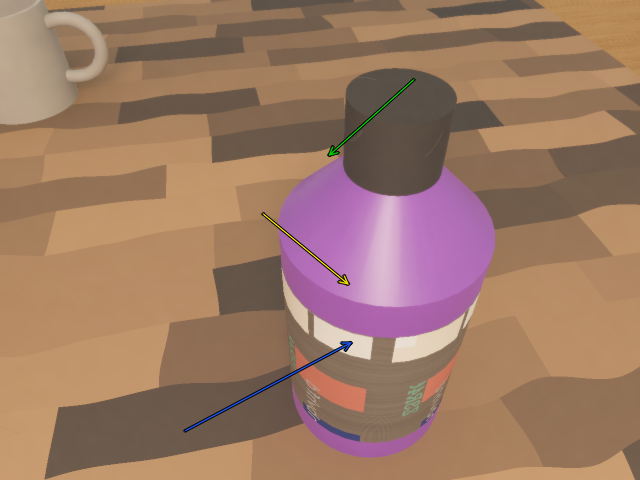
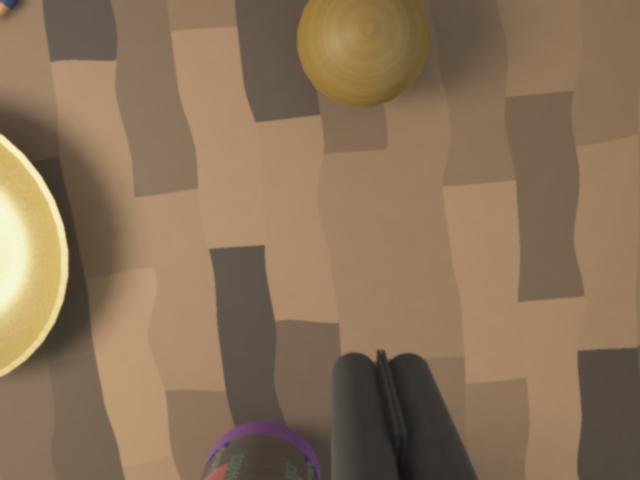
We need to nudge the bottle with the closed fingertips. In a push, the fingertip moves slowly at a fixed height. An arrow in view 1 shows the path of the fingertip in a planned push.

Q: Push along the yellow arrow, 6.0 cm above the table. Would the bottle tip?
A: No.
